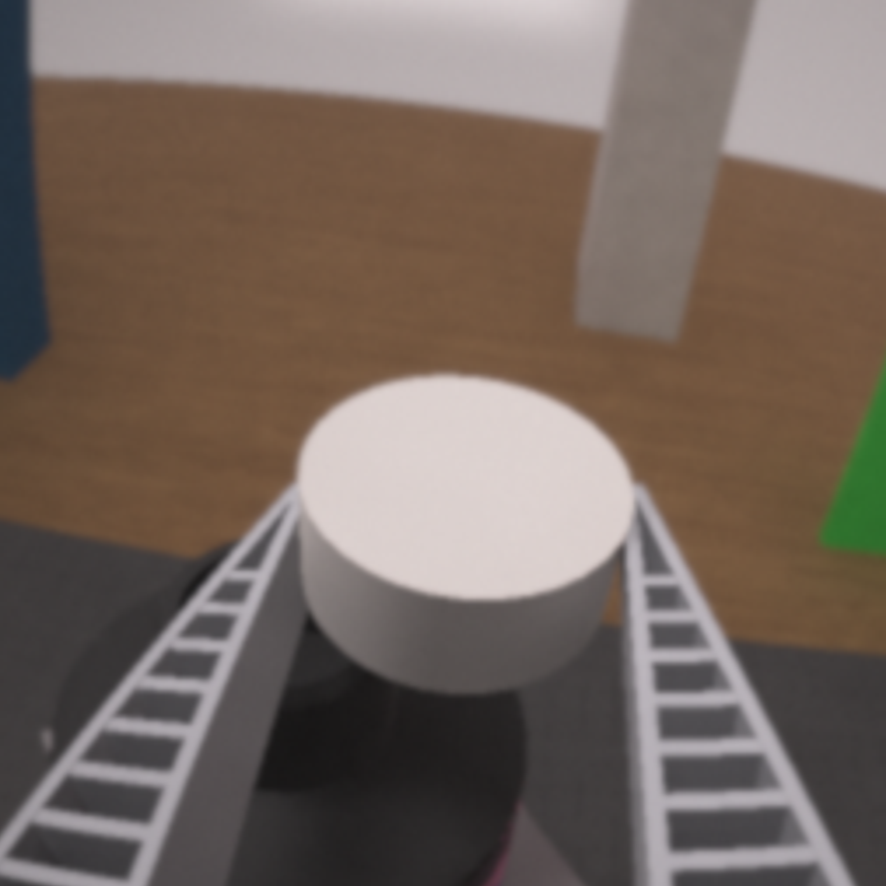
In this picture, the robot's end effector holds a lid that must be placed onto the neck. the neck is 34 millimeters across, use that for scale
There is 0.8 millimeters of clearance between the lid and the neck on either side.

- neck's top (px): (277, 610)
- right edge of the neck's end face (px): (395, 614)
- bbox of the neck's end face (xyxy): [160, 534, 394, 702]
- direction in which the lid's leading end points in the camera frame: [-0.18, 0.77, 0.61]
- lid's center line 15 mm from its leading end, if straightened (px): (466, 474)
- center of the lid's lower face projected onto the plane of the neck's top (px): (448, 636)
